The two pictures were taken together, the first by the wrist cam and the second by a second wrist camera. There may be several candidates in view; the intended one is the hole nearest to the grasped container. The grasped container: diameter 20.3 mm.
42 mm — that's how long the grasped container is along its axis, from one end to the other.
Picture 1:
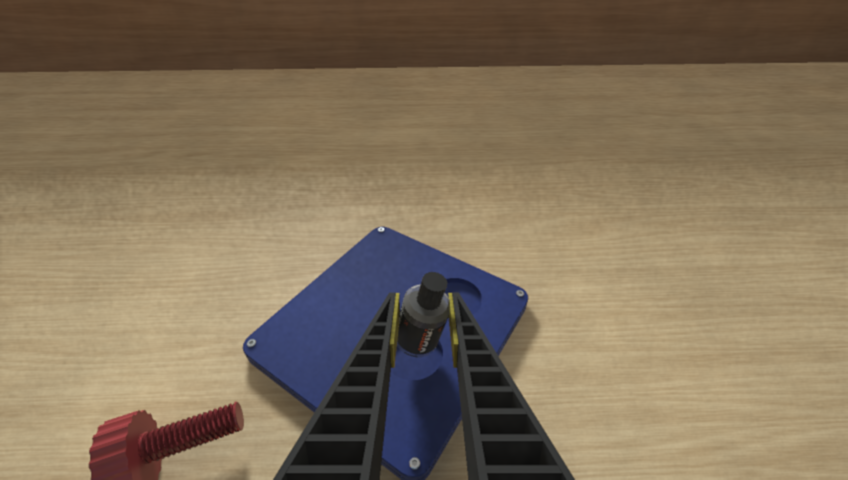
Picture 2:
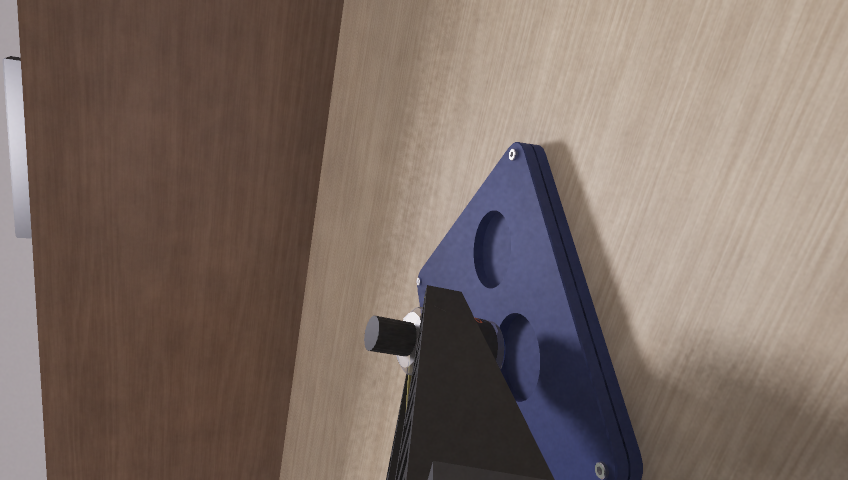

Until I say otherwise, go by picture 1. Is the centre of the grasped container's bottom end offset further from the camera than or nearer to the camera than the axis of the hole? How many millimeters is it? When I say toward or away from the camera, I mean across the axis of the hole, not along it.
Further, 0.6 mm
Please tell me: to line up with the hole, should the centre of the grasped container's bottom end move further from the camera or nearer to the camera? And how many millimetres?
Nearer, 0.6 mm
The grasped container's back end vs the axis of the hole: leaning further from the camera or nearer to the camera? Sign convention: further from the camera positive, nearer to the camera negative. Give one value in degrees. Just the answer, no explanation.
-1
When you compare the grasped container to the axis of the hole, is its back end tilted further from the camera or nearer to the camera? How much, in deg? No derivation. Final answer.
Nearer, 1°
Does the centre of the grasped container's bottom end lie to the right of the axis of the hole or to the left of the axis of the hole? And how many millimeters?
Right, 1.1 mm
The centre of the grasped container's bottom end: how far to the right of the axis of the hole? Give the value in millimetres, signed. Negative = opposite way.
+1.1
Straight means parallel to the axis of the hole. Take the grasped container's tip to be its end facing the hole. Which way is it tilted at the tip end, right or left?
left
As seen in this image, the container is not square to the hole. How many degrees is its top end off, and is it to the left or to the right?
11 degrees, to the right
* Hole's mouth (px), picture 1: [413, 352]
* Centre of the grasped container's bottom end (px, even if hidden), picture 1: [415, 339]
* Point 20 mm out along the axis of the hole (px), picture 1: [412, 327]
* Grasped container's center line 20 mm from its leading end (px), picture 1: [423, 314]
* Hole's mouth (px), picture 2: [515, 356]
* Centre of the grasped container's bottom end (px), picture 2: [489, 353]
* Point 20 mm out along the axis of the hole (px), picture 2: [460, 358]
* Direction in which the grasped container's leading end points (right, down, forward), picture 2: [0.86, 0.23, 0.45]
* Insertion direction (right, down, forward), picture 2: [0.92, 0.06, 0.38]
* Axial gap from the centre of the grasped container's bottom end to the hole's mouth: 9.6 mm
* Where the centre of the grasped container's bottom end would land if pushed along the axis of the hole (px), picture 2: [515, 352]
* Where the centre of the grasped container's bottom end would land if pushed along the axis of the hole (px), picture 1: [415, 351]
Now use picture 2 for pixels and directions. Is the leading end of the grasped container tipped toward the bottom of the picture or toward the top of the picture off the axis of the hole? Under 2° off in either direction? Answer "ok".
Down
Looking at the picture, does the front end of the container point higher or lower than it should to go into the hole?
lower
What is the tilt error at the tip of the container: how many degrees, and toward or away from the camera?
7° away from the camera
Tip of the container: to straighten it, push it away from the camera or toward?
Toward
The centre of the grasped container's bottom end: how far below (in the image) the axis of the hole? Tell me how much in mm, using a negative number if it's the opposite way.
-1.3
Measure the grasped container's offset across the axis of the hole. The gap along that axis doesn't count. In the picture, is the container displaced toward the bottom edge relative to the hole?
No
